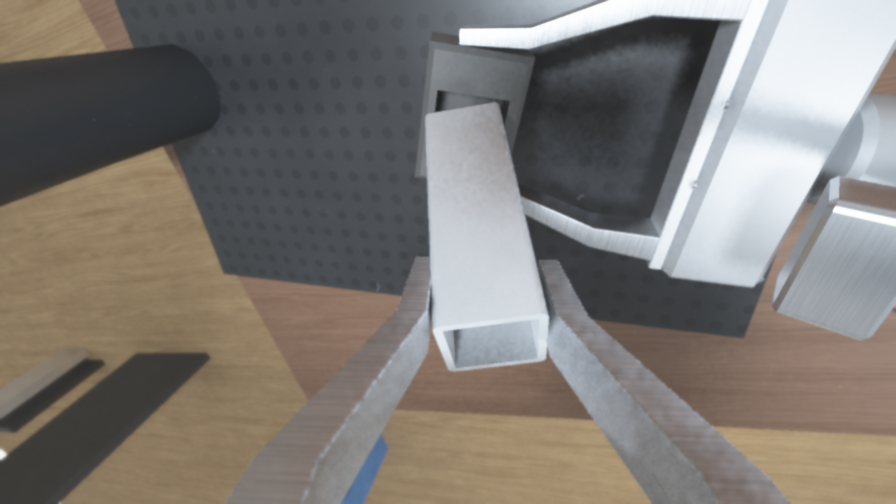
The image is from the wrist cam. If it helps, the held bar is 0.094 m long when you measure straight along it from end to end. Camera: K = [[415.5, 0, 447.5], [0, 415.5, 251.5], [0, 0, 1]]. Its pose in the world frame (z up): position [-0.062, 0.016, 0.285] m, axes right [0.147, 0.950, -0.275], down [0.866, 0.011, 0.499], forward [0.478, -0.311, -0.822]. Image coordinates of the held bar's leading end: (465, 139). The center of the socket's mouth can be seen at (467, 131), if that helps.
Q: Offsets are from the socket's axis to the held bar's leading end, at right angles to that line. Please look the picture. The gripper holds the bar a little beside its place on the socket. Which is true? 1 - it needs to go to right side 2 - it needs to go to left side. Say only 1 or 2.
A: 1

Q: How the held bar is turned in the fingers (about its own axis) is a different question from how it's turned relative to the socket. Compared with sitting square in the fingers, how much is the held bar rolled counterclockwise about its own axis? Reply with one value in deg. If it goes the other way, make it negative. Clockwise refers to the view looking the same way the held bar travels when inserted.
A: 9

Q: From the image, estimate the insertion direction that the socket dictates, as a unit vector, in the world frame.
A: [-0.10, -0.25, -0.96]

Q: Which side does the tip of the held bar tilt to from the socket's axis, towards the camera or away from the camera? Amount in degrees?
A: 17° towards

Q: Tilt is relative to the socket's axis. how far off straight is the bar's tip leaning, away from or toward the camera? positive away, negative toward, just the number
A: -17°

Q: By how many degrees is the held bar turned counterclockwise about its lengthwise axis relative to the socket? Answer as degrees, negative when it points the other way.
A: 18

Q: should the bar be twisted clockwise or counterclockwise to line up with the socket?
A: clockwise

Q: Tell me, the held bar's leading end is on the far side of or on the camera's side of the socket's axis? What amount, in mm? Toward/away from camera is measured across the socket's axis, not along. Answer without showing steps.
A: 1 mm to the camera's side

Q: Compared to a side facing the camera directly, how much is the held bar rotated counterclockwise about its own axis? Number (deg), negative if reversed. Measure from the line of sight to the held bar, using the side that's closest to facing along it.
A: 1

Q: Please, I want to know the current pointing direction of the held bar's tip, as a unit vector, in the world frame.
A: [-0.39, -0.25, -0.88]

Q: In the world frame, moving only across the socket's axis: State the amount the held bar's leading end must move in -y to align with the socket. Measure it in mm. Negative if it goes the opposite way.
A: -1

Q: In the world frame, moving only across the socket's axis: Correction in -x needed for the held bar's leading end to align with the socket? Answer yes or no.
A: no

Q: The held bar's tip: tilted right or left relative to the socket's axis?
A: left

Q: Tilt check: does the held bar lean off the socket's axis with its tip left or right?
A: left

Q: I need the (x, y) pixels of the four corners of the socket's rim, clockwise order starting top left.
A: (437, 89), (510, 100), (494, 168), (428, 159)

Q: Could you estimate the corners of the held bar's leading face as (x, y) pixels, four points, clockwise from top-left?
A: (423, 114), (499, 101), (503, 160), (437, 171)

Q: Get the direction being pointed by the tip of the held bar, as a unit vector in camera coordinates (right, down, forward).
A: [-0.06, -0.78, 0.62]

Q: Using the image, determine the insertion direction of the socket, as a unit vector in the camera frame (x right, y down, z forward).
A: [0.01, -0.57, 0.82]

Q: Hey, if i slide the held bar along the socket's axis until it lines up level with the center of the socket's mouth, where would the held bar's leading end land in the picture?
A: (465, 129)
